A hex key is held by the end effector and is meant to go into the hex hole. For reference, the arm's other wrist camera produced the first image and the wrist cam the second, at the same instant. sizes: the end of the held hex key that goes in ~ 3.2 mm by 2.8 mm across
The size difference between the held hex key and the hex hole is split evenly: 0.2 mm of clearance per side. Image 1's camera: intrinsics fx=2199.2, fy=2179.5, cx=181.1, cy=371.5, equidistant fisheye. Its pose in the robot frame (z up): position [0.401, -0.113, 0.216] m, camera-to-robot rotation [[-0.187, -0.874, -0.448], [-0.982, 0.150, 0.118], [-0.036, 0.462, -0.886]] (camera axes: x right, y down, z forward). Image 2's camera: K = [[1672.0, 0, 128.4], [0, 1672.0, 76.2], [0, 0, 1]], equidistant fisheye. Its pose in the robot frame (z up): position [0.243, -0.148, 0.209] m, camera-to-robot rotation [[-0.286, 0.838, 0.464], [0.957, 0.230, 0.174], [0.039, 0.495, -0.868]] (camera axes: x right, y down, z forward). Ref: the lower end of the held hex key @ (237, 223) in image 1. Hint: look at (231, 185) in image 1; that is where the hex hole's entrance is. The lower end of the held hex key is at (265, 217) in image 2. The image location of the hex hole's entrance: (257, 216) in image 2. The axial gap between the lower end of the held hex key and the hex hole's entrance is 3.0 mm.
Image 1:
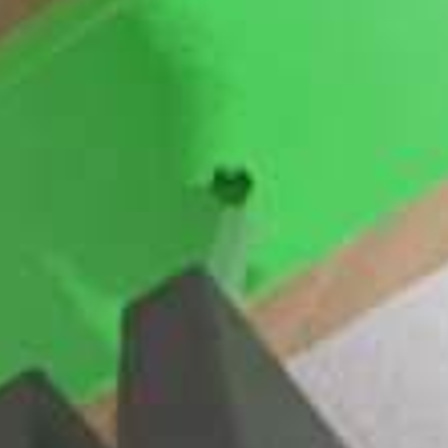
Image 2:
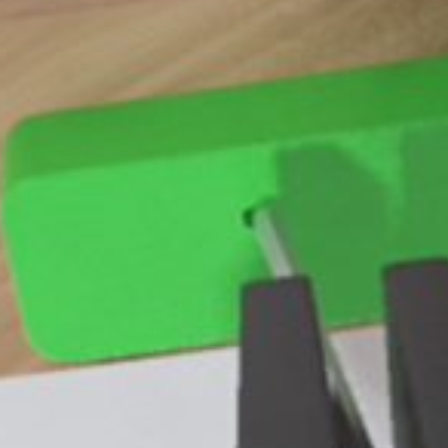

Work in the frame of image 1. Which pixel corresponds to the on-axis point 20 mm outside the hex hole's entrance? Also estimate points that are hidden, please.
(227, 295)
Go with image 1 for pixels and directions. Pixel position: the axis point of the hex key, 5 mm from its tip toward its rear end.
(229, 252)
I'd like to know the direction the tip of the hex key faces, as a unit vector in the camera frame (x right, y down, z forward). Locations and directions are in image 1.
[0.14, -0.51, 0.85]
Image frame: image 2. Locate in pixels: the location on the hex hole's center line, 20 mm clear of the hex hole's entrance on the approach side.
(278, 329)
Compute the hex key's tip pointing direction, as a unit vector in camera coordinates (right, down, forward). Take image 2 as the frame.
[-0.15, -0.49, 0.86]
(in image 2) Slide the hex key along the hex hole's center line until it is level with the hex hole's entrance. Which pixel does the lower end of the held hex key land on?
(262, 201)
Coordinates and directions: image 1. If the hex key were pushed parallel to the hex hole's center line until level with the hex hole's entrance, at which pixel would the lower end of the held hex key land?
(237, 207)
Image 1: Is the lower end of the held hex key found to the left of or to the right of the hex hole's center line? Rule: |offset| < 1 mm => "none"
none
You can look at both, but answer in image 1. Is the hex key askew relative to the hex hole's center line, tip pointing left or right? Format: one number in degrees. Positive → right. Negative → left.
+6
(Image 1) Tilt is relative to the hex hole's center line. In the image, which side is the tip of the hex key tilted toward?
Right
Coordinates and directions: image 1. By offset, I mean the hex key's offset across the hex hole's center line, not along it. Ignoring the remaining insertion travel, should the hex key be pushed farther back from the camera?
No.
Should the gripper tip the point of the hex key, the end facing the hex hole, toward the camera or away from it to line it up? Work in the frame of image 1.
Away from it
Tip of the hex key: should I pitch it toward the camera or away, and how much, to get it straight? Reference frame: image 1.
Away, 3°
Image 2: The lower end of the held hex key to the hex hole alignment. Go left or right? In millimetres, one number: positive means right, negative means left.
-0.8
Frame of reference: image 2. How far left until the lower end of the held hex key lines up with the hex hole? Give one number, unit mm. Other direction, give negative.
+0.8
